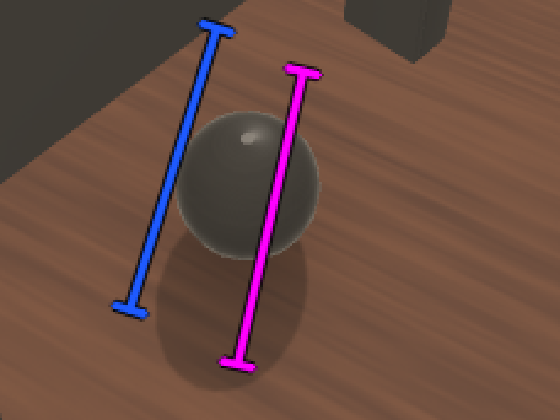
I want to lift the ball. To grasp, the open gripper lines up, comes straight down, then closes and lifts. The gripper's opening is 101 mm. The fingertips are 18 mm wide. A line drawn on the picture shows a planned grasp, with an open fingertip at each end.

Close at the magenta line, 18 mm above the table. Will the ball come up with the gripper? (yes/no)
yes
